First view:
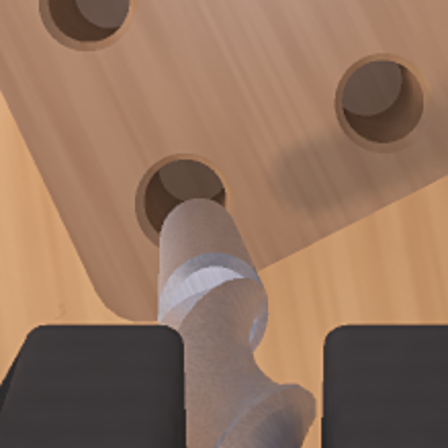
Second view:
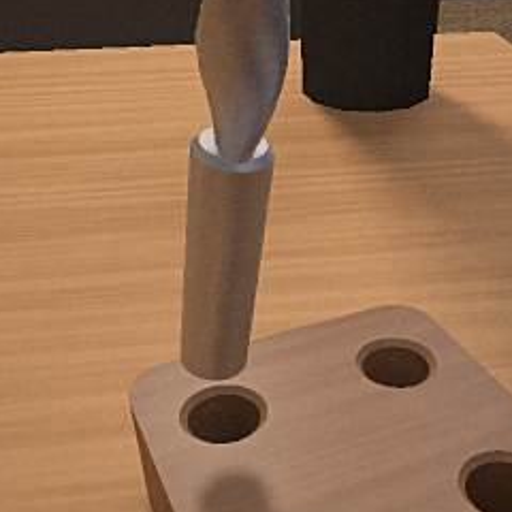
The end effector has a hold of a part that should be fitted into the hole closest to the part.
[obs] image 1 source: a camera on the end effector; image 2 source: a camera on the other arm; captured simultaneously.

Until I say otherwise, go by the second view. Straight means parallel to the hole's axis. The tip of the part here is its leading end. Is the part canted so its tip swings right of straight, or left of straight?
Left
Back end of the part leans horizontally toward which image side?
Right
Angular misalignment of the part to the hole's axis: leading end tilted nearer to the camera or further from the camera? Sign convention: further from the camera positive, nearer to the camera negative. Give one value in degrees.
8
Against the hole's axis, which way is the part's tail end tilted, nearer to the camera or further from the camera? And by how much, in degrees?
Nearer, 8 deg
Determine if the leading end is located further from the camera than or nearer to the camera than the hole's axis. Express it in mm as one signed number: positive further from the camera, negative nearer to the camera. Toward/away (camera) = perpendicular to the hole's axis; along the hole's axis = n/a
-3.1
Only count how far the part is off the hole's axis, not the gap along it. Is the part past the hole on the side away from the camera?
No
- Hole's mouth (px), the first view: (184, 203)
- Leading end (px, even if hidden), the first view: (198, 237)
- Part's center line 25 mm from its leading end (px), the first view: (206, 277)
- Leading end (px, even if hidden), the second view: (213, 361)
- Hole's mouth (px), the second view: (223, 412)
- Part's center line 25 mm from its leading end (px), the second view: (224, 240)
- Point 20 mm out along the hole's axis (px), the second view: (215, 324)
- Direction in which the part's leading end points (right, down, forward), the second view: [-0.15, 0.71, 0.69]
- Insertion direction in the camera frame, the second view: [0.00, 0.79, 0.62]
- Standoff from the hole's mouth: 14.6 mm
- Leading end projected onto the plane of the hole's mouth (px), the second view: (219, 424)
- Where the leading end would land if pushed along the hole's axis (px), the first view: (204, 205)
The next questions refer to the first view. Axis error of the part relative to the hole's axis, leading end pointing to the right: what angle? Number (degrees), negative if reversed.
-4
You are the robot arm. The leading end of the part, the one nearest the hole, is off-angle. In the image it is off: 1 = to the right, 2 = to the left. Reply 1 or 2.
2
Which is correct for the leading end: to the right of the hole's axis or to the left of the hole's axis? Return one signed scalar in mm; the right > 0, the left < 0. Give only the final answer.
3.3
